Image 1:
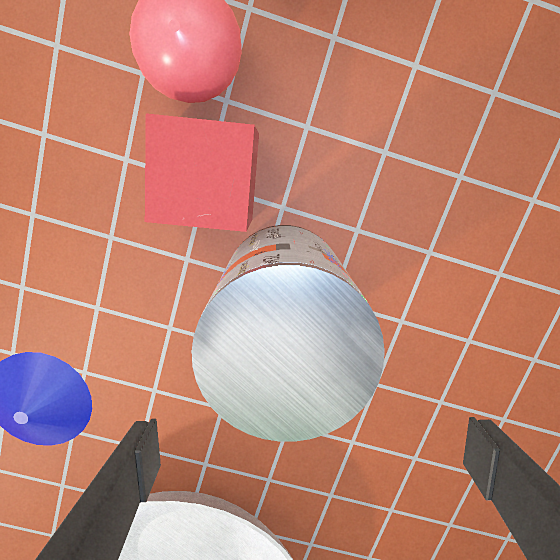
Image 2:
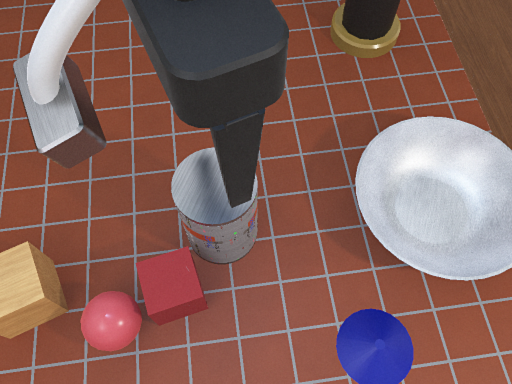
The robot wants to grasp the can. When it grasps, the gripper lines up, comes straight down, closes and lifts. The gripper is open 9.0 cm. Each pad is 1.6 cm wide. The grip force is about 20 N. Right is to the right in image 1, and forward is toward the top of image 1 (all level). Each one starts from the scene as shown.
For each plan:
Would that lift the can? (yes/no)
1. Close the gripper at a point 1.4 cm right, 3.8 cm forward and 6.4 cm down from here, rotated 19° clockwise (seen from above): no
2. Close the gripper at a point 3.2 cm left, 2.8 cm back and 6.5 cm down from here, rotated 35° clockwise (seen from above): no
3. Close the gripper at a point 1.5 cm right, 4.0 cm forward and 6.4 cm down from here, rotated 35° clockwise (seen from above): no
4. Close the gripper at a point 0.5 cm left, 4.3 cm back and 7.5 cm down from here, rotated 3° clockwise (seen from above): no
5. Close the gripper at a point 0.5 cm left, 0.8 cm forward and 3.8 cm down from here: no
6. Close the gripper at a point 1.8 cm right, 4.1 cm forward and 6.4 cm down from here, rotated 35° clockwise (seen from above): no
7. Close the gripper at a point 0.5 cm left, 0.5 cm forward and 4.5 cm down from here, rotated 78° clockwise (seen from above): yes
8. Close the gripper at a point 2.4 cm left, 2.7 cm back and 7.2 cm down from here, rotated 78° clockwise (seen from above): no
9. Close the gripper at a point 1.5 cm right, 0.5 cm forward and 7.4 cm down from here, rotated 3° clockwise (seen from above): no
